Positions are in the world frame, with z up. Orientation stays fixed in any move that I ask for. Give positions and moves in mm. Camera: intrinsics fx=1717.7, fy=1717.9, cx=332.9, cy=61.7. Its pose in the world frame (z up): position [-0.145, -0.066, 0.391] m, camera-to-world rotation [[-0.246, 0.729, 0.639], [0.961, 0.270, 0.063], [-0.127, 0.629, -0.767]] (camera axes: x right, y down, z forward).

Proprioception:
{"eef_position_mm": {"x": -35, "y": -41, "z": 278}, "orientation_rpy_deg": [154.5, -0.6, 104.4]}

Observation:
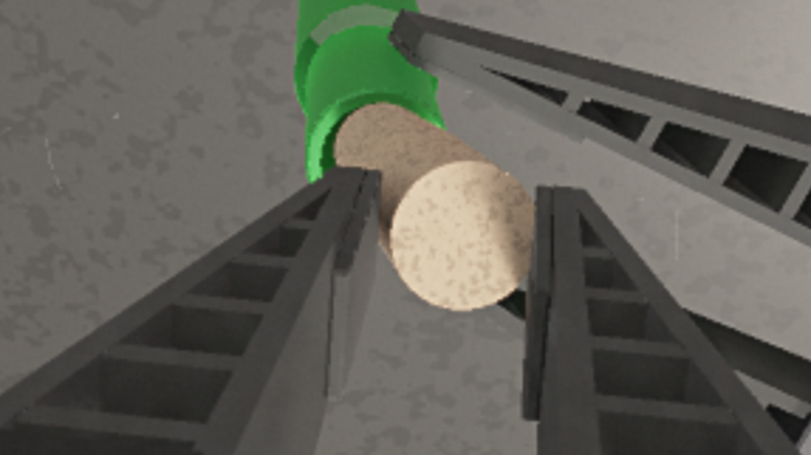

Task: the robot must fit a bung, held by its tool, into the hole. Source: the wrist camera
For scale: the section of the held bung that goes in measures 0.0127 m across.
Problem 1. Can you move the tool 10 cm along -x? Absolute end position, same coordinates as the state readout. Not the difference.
{"x": -135, "y": -41, "z": 278}

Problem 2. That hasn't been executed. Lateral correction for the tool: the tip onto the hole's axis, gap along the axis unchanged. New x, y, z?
{"x": -34, "y": -41, "z": 279}
